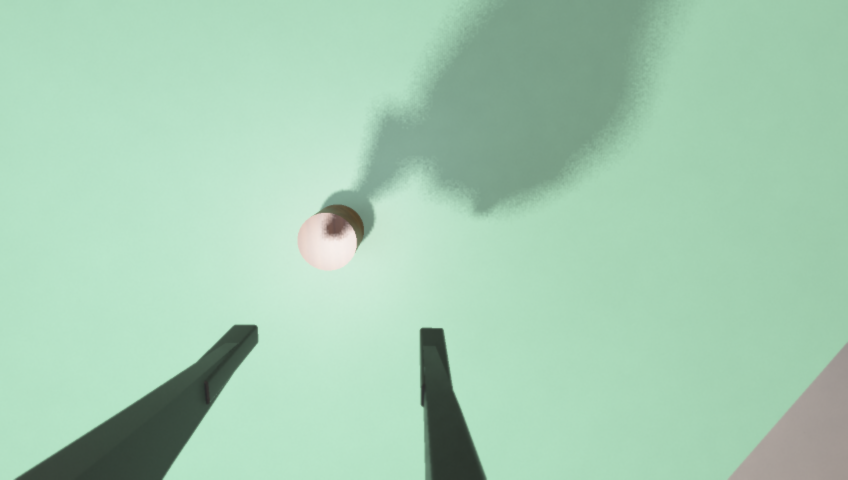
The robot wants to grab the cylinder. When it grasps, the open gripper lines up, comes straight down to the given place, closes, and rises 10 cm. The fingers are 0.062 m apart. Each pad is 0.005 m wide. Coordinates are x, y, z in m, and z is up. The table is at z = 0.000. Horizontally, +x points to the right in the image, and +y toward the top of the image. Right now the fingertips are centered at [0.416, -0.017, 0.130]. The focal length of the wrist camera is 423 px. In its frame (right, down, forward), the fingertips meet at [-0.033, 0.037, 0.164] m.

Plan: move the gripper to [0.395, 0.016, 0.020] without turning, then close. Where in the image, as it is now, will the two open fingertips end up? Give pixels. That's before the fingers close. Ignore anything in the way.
[284, 208] and [384, 210]

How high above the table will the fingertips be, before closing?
0.020 m

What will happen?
It slips out as the fingers close.
